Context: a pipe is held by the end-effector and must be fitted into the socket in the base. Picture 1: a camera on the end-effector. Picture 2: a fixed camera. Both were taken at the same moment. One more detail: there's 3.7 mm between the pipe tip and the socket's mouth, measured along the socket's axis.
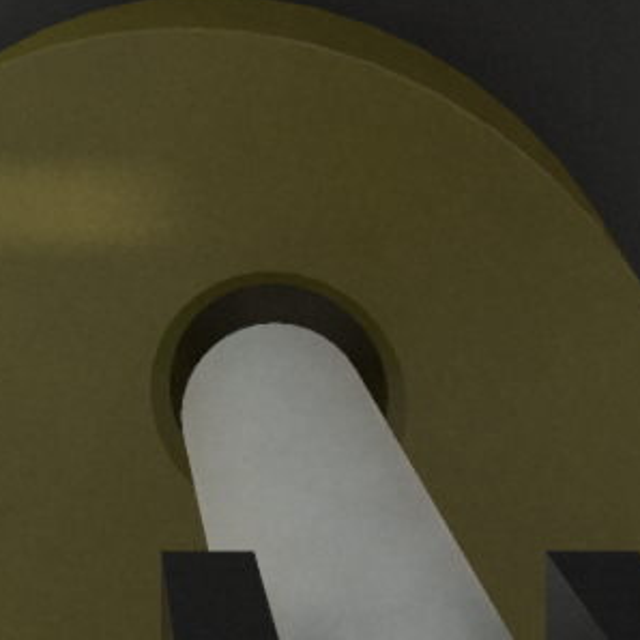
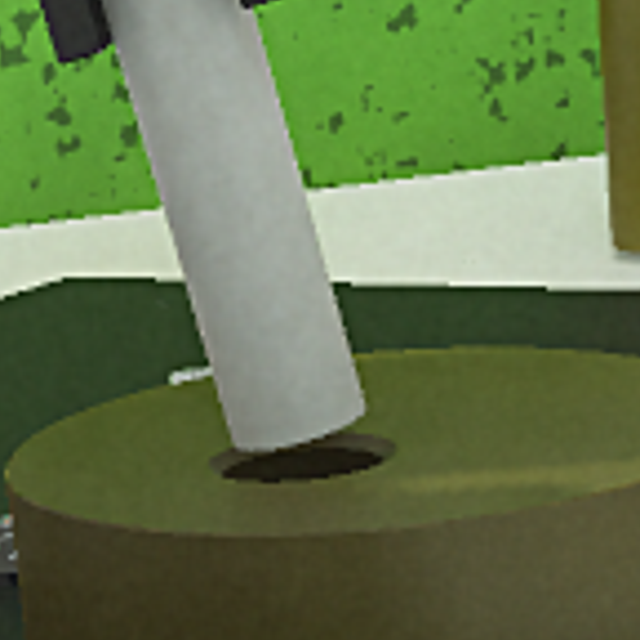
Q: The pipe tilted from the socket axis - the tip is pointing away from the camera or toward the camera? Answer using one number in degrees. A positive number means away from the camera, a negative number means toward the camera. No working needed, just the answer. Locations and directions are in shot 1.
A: +3

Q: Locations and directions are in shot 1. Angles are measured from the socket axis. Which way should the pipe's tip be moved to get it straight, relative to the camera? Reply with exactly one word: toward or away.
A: toward

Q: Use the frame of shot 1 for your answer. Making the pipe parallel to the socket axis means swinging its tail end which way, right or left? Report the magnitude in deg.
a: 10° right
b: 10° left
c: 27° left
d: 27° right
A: b

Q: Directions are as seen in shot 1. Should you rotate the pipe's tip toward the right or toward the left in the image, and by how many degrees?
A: Toward the right, 10°
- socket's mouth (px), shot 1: (276, 397)
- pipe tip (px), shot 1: (274, 416)
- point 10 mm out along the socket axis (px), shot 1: (271, 442)
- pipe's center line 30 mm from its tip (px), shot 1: (336, 574)
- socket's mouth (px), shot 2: (302, 456)
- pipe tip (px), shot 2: (299, 425)
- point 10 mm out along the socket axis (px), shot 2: (294, 374)
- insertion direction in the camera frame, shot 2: [0.11, 0.96, 0.24]
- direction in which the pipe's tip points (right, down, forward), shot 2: [0.29, 0.93, 0.24]
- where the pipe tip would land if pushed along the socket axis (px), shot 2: (302, 455)
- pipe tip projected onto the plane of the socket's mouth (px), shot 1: (276, 400)
